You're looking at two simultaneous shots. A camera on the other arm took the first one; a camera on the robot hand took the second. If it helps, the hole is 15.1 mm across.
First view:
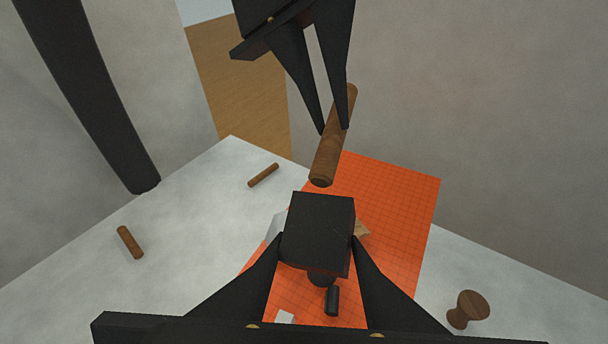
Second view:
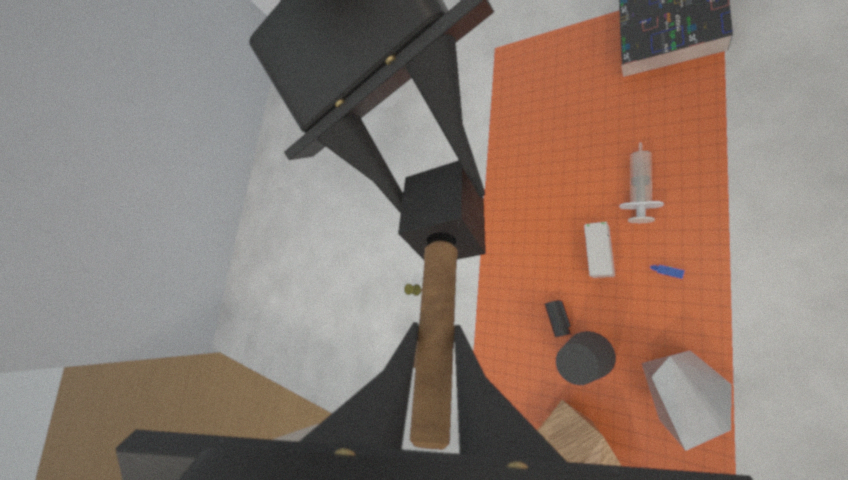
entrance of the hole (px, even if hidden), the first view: (325, 202)
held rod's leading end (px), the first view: (319, 183)
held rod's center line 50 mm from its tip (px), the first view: (338, 119)
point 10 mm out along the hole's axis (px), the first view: (327, 186)
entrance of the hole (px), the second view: (441, 240)
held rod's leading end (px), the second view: (441, 246)
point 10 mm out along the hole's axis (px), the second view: (440, 258)
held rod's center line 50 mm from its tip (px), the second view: (434, 359)
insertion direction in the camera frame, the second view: [0.07, -0.83, 0.55]
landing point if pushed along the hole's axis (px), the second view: (442, 231)
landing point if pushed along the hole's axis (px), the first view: (316, 197)

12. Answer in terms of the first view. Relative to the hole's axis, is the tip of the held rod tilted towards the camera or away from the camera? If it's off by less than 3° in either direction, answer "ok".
towards

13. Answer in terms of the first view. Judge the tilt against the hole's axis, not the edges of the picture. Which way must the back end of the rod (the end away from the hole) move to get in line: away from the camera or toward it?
Toward it

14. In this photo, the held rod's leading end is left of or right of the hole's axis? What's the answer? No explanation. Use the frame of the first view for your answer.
left

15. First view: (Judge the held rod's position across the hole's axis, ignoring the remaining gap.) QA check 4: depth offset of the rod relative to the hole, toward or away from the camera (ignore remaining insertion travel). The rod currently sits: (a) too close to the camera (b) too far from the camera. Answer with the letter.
a

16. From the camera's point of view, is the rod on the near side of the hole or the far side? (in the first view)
The near side.

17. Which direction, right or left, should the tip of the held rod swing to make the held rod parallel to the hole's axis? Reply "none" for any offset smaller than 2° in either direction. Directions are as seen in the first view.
right

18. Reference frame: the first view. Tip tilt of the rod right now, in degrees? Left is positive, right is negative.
+5°
